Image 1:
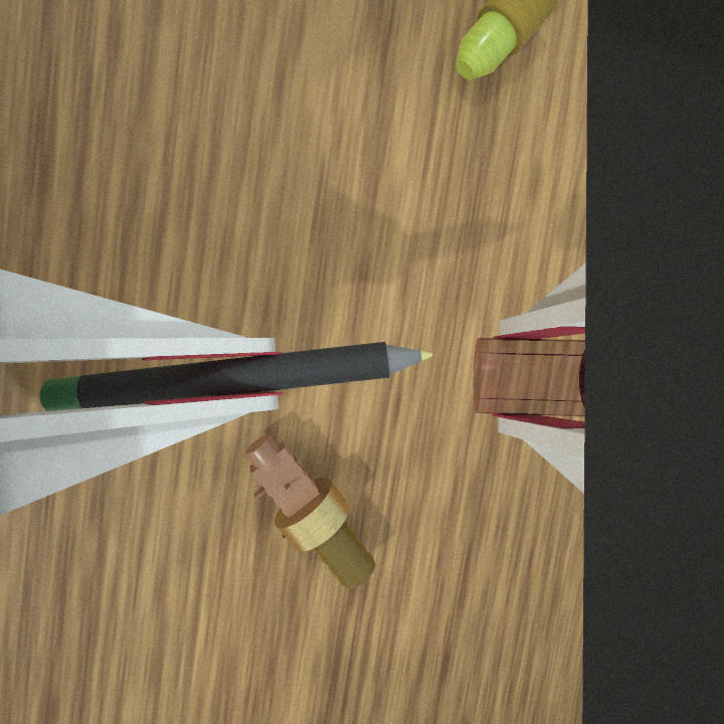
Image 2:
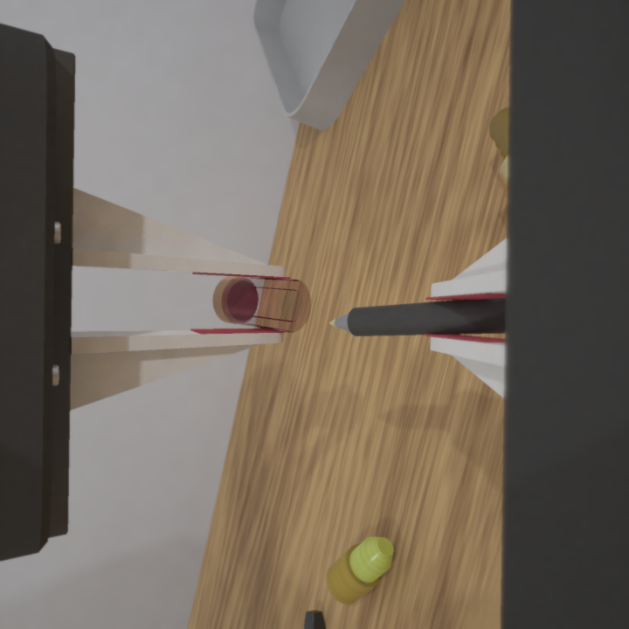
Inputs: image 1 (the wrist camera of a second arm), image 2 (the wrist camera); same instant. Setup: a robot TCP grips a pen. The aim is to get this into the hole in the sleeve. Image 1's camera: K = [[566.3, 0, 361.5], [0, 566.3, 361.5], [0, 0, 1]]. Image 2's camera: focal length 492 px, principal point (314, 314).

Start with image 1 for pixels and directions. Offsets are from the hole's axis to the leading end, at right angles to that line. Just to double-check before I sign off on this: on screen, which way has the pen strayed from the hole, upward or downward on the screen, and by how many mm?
Upward, 5 mm
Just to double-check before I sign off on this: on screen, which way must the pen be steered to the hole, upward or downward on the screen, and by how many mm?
Downward, 5 mm
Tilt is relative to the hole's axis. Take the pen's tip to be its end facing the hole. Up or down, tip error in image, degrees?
Up 8°
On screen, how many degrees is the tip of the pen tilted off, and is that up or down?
8°, up
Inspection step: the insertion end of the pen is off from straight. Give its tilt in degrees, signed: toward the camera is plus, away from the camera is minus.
-5°
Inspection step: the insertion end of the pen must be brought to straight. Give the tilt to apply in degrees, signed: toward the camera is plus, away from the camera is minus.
5°
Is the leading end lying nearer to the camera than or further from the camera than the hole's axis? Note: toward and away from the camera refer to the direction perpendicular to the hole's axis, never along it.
further
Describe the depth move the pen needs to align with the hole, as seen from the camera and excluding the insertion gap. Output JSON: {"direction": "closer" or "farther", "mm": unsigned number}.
{"direction": "closer", "mm": 7}
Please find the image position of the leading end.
(432, 354)
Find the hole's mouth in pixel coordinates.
(477, 375)
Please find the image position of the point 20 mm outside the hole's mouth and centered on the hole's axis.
(393, 373)
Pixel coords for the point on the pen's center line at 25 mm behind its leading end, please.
(334, 365)
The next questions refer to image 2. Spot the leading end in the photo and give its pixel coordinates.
(330, 323)
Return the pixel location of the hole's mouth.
(293, 306)
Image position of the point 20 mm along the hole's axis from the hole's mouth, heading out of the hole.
(340, 310)
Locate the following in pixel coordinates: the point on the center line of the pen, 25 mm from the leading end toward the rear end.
(391, 320)
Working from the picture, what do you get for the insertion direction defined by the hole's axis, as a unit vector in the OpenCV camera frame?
[-0.76, -0.09, 0.65]
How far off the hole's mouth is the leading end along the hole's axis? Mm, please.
11 mm
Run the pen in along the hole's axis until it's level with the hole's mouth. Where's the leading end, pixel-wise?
(307, 320)
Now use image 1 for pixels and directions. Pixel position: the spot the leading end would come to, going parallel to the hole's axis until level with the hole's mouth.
(474, 355)
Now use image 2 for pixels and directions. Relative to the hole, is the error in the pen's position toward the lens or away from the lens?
Away from the lens
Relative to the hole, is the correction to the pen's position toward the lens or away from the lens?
Toward the lens
